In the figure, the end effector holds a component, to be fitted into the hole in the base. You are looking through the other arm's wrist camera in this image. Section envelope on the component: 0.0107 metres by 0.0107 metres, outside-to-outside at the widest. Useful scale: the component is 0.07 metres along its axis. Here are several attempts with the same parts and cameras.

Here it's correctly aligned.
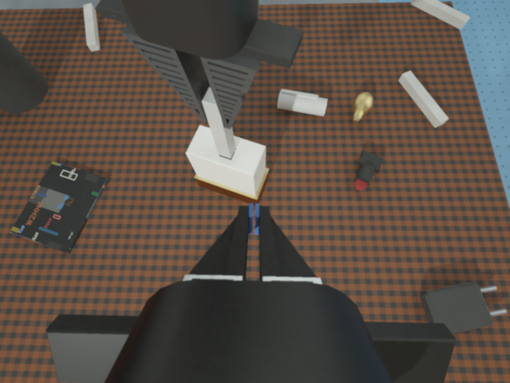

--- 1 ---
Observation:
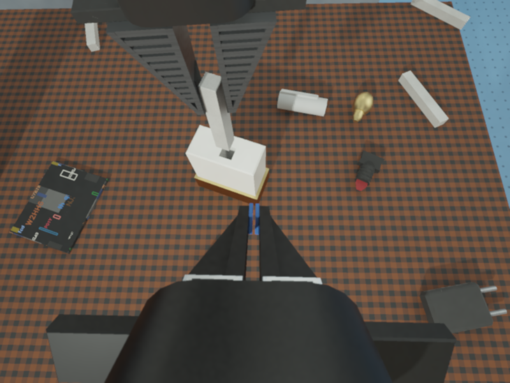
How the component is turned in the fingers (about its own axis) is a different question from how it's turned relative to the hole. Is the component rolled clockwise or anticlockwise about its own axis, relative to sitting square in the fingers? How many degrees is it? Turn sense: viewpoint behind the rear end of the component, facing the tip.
24 deg clockwise

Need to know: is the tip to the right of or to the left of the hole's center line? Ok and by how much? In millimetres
0.0 mm
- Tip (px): (225, 143)
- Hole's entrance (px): (227, 152)
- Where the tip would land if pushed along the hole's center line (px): (227, 152)
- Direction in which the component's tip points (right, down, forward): [0.03, 0.34, 0.94]

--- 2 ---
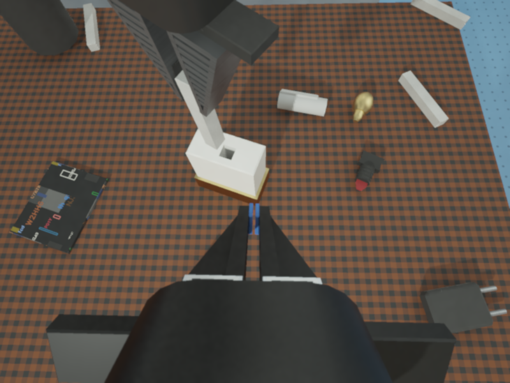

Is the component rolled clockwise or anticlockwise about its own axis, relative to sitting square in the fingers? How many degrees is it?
4 deg anticlockwise

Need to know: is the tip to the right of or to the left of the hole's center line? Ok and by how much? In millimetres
6.7 mm left
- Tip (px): (215, 141)
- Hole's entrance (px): (227, 152)
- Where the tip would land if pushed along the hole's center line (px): (219, 153)
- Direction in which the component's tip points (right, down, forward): [0.09, 0.36, 0.93]

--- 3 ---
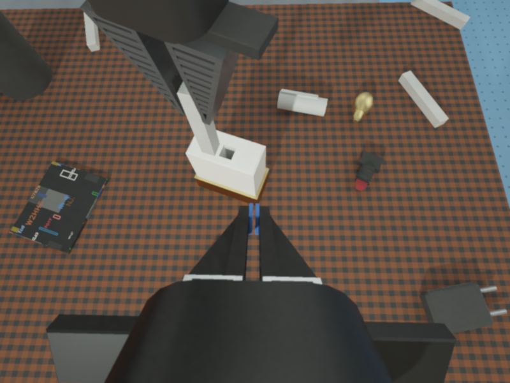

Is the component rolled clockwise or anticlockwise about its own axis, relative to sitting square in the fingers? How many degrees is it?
8 deg anticlockwise

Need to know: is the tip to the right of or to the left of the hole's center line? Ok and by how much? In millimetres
11.5 mm left
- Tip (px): (210, 148)
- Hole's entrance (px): (227, 152)
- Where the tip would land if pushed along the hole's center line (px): (214, 157)
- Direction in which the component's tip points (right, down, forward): [0.03, 0.34, 0.94]

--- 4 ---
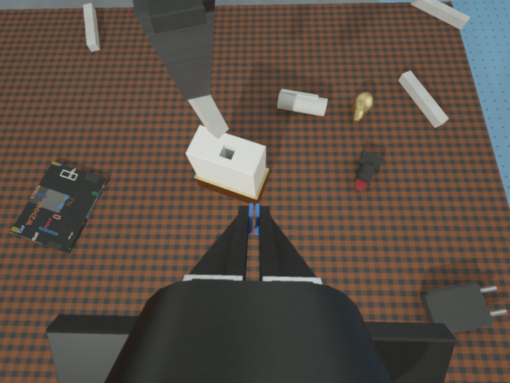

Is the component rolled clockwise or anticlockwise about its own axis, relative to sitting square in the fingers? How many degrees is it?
30 deg anticlockwise

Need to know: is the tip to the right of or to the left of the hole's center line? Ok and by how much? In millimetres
2.3 mm left
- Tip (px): (218, 130)
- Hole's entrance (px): (227, 152)
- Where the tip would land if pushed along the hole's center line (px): (224, 151)
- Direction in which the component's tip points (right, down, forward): [0.24, 0.40, 0.88]

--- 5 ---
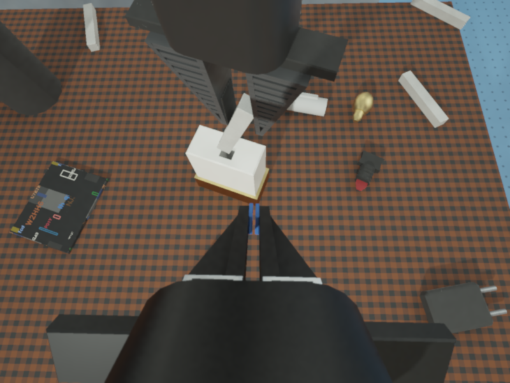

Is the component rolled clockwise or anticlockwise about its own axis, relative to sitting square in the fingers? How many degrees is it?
1 deg clockwise

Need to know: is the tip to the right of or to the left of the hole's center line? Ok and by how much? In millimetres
0.3 mm left
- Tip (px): (225, 145)
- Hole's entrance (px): (227, 152)
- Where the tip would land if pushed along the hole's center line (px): (226, 150)
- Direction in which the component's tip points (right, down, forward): [-0.29, 0.19, 0.94]

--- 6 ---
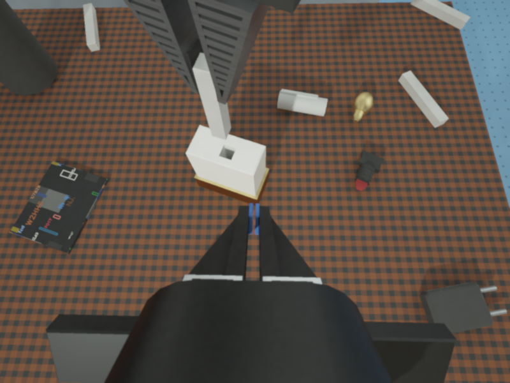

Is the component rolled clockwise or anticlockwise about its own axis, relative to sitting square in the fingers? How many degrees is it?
8 deg anticlockwise

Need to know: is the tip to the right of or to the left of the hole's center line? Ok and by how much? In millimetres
0.6 mm left
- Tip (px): (221, 132)
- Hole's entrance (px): (227, 152)
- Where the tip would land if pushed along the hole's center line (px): (226, 150)
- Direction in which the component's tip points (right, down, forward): [0.01, 0.32, 0.95]

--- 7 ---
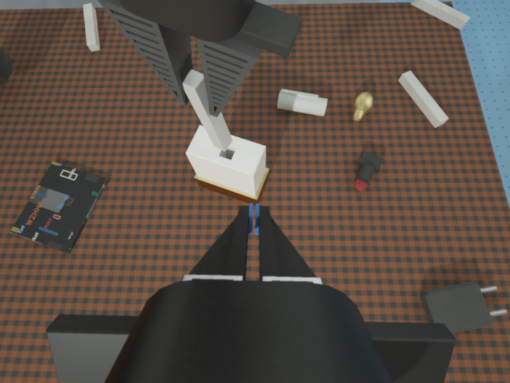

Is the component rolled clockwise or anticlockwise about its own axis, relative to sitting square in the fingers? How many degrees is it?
12 deg clockwise

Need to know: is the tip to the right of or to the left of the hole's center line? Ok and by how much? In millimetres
1.4 mm left
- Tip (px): (223, 143)
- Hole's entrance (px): (227, 152)
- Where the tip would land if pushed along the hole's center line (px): (225, 152)
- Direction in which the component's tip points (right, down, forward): [0.15, 0.38, 0.91]
